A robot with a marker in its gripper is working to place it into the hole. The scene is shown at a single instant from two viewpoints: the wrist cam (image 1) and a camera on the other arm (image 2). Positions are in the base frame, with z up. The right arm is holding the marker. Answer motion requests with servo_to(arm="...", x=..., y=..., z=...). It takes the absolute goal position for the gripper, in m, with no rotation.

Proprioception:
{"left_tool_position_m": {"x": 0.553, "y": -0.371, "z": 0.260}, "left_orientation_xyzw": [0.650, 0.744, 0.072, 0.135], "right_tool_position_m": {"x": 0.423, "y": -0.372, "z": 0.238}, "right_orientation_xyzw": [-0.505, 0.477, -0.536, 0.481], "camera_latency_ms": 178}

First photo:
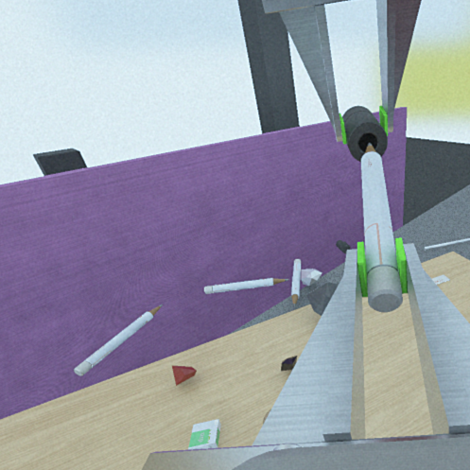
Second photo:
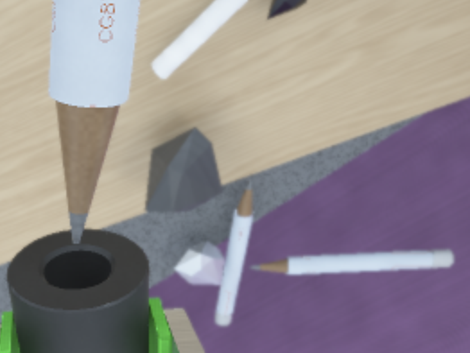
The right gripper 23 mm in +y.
servo_to(arm="right", x=0.423, y=-0.349, z=0.238)
